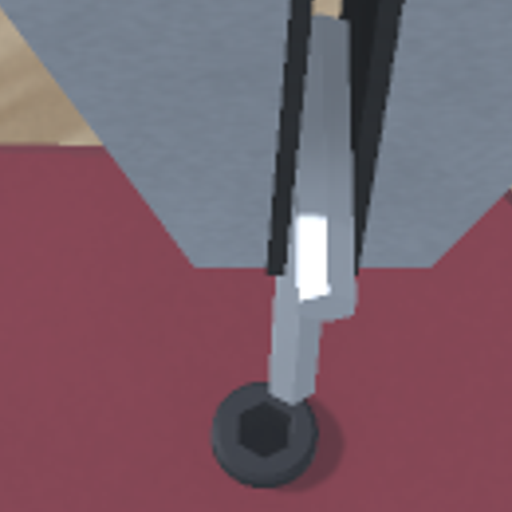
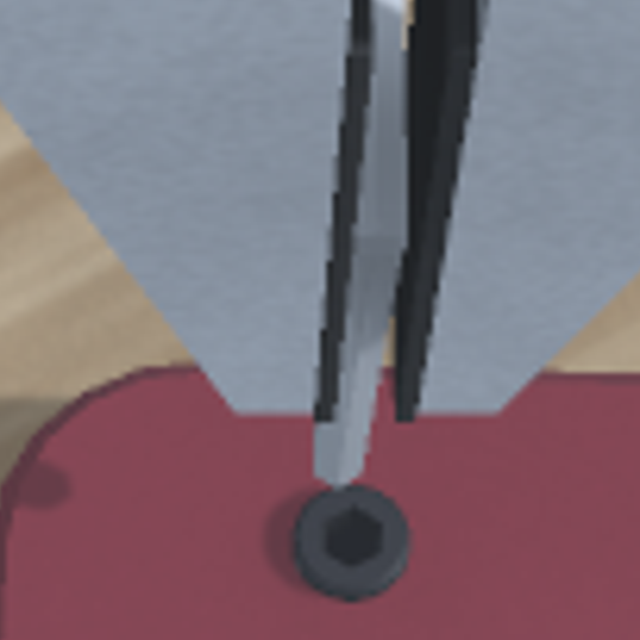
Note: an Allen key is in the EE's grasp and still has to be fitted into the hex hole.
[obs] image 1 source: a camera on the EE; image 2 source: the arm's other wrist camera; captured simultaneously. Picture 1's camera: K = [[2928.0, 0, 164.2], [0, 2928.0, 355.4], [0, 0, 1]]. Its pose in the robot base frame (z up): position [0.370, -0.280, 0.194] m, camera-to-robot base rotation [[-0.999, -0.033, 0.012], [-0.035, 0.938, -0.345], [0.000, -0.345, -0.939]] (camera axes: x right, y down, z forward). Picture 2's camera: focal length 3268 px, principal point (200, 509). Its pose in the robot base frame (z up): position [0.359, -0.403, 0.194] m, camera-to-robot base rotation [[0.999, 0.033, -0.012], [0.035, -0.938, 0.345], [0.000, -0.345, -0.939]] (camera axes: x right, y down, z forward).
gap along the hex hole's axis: 10.4 mm
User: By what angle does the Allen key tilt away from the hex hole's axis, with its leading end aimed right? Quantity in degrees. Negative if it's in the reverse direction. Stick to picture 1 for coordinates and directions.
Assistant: +0.7
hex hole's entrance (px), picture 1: (265, 429)
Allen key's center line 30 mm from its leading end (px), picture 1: (312, 141)
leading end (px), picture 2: (336, 462)
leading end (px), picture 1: (291, 383)
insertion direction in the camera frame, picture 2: [0.00, 0.34, 0.94]
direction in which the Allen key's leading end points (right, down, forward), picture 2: [0.00, 0.27, 0.96]
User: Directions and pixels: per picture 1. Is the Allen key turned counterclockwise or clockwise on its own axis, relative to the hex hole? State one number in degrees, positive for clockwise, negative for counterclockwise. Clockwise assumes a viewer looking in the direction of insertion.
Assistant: -1.8
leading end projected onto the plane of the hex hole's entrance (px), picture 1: (285, 438)
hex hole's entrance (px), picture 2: (351, 536)
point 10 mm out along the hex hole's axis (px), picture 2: (359, 475)
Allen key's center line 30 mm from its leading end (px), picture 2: (365, 277)
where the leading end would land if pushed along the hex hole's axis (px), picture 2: (329, 527)
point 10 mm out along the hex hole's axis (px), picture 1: (270, 376)
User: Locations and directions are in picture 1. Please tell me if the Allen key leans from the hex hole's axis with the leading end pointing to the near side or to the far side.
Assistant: near side
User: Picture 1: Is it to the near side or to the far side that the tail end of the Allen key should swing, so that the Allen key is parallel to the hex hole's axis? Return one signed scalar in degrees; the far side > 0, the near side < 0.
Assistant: -4.5
